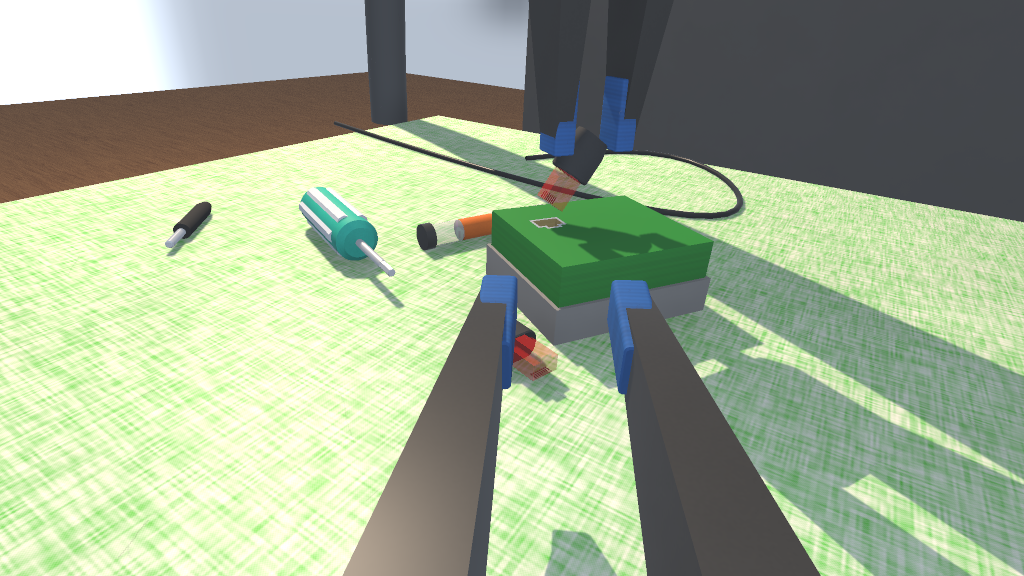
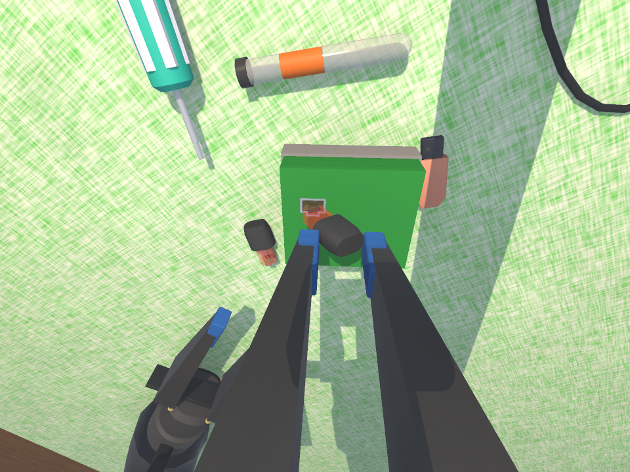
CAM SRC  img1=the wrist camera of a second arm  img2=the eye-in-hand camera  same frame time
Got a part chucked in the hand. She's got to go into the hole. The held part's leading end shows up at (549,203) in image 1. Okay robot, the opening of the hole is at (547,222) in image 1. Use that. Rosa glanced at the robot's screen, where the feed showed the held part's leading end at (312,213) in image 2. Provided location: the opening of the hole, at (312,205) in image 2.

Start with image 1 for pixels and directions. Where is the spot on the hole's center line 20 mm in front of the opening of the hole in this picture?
(551,178)
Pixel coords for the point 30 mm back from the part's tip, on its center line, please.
(587,145)
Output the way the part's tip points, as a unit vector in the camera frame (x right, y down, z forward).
[-0.55, 0.83, 0.14]
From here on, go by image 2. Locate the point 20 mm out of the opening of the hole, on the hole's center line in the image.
(310,225)
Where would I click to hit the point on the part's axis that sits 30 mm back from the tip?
(345,241)
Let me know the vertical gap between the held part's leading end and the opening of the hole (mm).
8.8 mm
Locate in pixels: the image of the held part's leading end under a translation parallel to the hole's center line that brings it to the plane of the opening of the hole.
(312,205)
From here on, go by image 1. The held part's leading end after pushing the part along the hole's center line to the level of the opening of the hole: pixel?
(547,222)
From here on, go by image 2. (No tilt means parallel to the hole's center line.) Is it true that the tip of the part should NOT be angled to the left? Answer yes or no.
yes
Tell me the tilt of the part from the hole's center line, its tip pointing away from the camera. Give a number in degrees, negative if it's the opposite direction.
4
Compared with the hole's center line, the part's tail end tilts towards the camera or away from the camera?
towards
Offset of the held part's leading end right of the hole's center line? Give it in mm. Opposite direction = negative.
0.0
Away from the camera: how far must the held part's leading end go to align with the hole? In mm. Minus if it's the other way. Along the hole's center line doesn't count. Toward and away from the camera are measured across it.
0.0
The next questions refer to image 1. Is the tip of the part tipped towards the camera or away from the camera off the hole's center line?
towards
